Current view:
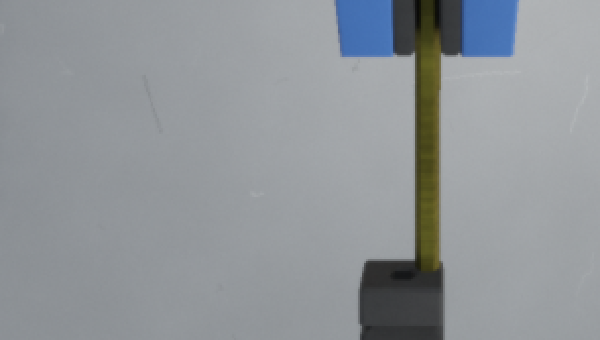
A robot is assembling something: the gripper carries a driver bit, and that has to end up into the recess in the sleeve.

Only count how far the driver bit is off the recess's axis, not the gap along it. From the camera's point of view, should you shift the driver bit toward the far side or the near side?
The near side

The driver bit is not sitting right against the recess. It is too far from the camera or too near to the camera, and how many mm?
Too far from the camera, by 1 mm.

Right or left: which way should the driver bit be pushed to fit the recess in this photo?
It should be pushed to the left.
